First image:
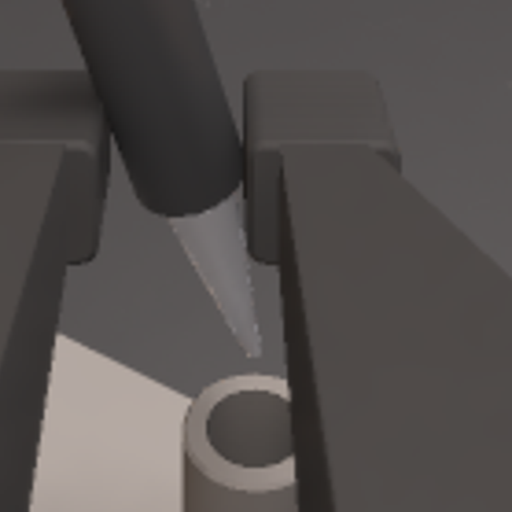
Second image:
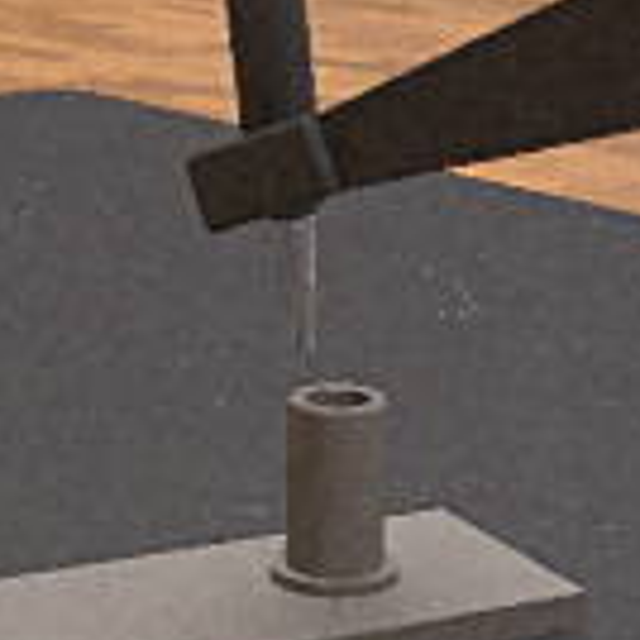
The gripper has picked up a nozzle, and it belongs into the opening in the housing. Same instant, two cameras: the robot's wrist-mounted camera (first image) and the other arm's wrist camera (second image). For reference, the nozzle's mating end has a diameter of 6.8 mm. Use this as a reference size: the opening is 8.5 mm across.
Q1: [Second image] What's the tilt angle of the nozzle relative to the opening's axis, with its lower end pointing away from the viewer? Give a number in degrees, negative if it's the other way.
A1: 13

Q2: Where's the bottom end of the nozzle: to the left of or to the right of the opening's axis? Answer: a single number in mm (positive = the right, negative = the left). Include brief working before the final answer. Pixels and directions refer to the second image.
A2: Lower end at [306, 358], opening at [338, 397]
Gap along the axis ≈ 4.4 mm
Pushed straight in, it lands at [305, 392]
Its miss has a component of 32.7 px to the left
Scale that way ≈ 7.95 px/mm
Offset = 32.7 / 7.95 = 4.1 mm
Final answer: -4.1

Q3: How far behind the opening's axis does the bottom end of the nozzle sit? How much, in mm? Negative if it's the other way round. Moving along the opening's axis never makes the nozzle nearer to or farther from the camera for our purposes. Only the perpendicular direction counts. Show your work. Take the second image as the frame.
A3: The second image: lower end at [306, 358], opening at [338, 397]
The first image: lower end at [253, 351], opening at [254, 427]
Let g be the gap along the axis, d the offset away from the second image's camera, and s the offset to the right in the second image
s ≈ -4.1 mm
In the second image it looks 4.8 mm out along the axis: 0.96 g + 0.28 d = 4.8
In the first image it looks -0.2 mm across the axis (right is positive): 0.85 d + 0.53 s = -0.2
Solving: g = 4.3 mm, d = 2.3 mm
Final answer: 2.3

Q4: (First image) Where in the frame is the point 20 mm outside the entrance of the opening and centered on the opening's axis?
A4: [258, 262]

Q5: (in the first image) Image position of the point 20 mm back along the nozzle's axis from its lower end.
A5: [196, 190]

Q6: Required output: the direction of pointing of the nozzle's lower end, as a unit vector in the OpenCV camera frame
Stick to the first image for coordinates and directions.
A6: [0.25, 0.80, 0.54]

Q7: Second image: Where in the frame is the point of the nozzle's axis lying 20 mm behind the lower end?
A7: [289, 215]

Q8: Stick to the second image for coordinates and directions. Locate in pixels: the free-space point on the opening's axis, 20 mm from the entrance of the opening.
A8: [341, 242]

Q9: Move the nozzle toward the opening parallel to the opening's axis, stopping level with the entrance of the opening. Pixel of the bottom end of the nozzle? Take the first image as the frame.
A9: [252, 385]
